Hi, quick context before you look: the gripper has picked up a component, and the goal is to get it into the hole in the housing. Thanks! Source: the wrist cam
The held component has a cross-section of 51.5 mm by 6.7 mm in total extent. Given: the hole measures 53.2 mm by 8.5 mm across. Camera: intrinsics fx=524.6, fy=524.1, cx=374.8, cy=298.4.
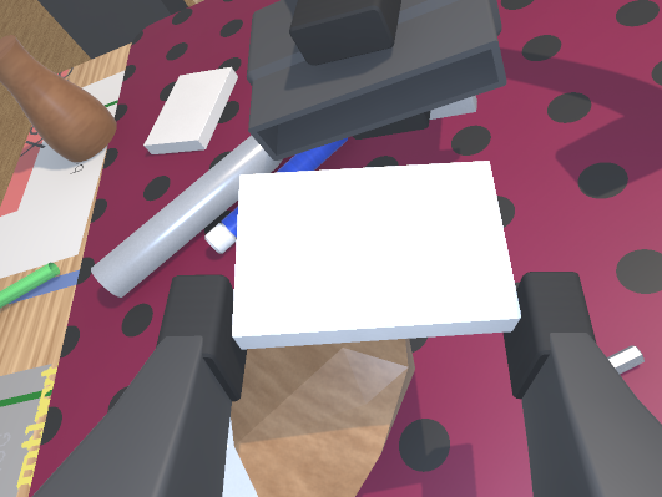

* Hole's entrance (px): (372, 107)
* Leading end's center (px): (365, 177)
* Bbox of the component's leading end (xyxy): [239, 160, 489, 194]
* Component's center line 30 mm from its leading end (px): (375, 305)
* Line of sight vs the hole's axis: 43°
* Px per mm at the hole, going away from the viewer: 3.6
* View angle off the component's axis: 52°
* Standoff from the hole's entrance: 1.52 cm
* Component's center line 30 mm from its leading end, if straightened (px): (371, 304)
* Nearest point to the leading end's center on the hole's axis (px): (375, 161)
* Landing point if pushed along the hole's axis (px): (363, 124)

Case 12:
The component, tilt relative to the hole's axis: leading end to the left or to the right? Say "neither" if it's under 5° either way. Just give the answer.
neither

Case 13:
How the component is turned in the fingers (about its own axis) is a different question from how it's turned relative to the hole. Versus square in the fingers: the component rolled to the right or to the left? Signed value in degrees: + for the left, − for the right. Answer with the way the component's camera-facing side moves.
0

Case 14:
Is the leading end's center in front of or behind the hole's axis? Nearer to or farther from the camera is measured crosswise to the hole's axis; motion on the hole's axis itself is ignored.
Behind

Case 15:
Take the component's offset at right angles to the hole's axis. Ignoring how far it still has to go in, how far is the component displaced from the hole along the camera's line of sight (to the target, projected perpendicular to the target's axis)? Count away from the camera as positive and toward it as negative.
+4.7 mm

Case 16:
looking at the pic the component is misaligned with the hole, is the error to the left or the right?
to the left

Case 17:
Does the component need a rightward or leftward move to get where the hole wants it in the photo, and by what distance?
Rightward, 2.2 mm

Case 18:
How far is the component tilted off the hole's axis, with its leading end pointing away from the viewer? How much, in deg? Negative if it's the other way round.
-2

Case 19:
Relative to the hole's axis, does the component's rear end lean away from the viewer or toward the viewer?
Away

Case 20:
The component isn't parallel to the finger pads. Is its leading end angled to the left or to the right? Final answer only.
Left

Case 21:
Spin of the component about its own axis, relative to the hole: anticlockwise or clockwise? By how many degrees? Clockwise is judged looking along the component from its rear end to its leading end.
Clockwise, 22°
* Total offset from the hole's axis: 0.52 cm
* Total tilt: 2°
